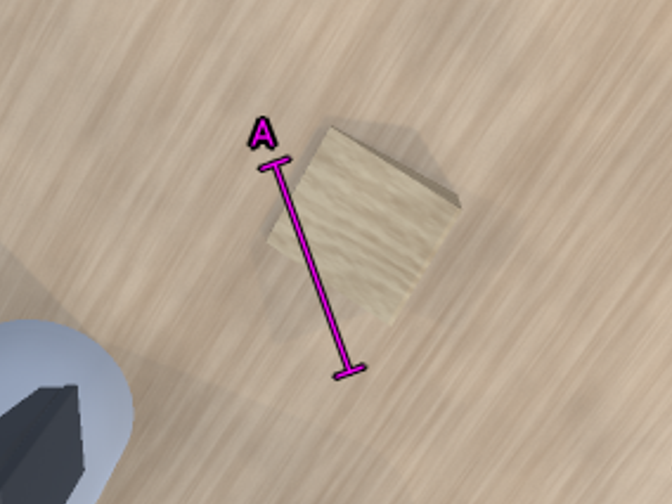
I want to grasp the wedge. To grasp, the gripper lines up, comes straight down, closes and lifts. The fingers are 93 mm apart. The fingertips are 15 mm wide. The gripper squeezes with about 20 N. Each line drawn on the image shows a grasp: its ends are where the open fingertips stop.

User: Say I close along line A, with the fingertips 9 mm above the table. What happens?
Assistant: It slips out of the fingers as they lift.
